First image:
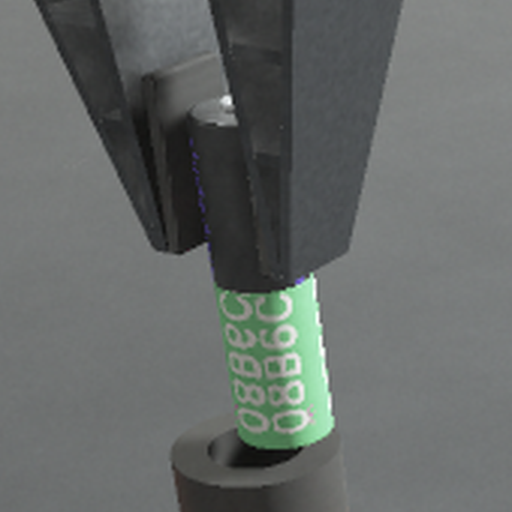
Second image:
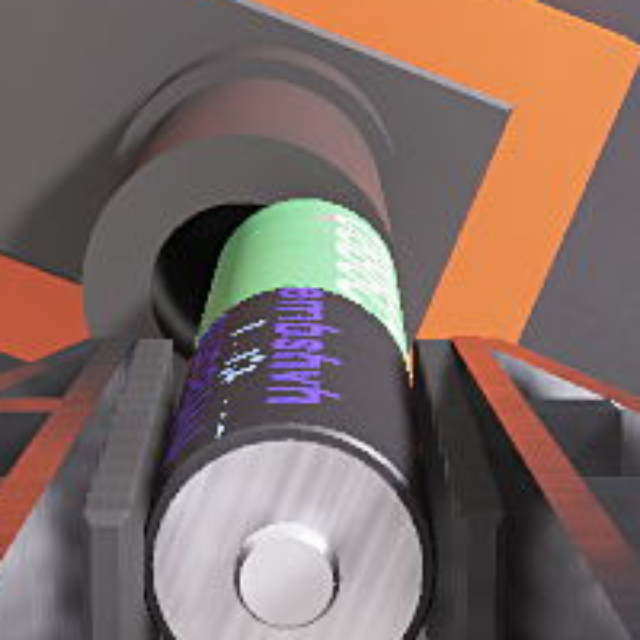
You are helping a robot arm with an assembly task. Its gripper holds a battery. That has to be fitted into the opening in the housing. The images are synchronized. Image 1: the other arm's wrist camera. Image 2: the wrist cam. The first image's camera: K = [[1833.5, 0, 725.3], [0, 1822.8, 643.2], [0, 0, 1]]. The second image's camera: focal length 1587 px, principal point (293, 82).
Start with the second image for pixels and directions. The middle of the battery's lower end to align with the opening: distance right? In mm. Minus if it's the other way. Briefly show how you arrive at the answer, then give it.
Tip at (305, 286), opening at (240, 291)
Gap along the axis ≈ 3.6 mm
Pushed straight in, it lands at (305, 275)
Its miss has a component of 63.3 px right
Scale that way ≈ 12.32 px/mm
Offset = 63.3 / 12.32 = 5.1 mm
So: -5.1

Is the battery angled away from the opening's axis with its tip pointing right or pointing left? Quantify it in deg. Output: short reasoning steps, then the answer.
Tip at (305, 286)
50 mm back along its center line: (287, 569)
If it were straight, that would be at (302, 570)
The difference has a component of 14.8 px left
At about 20.99 px/mm, that's 14.8 / 20.99 = 0.7 mm
Its tail end leans asin(0.7 / 50) = 1° that way, so its tip points right
So: 1° right

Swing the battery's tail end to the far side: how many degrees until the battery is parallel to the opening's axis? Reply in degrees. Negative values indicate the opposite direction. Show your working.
Tip at (305, 286)
50 mm back along its center line: (287, 569)
If it were straight, that would be at (302, 570)
The difference has a component of 0.7 px to the far side
At about 19.86 px/mm, that's 0.7 / 19.86 = 0.0 mm
Its tail end leans asin(0.0 / 50) = 0° that way
So: 0

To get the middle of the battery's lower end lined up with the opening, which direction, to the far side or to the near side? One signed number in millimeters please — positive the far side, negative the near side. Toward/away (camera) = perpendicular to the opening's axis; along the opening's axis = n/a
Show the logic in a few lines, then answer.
The second image: tip at (305, 286), opening at (240, 291)
The first image: tip at (286, 429), opening at (256, 446)
Let g be the gap along the axis, d the offset away from the second image's camera, and s the offset to the right in the second image
s ≈ 5.1 mm
In the second image it looks -1.1 mm out along the axis: 0.27 g + 0.96 d - 0.07 s = -1.1
In the first image it looks 2.0 mm out along the axis: 0.89 g - 0.31 d - 0.34 s = 2.0
Solving: g = 3.6 mm, d = -1.8 mm
So: 1.8

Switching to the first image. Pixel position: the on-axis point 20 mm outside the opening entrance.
(238, 328)

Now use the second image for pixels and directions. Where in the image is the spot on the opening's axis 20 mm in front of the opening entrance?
(228, 370)

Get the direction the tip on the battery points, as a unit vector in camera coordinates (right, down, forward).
[0.02, -0.14, 0.99]

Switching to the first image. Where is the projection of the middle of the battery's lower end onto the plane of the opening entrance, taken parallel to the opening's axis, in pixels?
(288, 450)
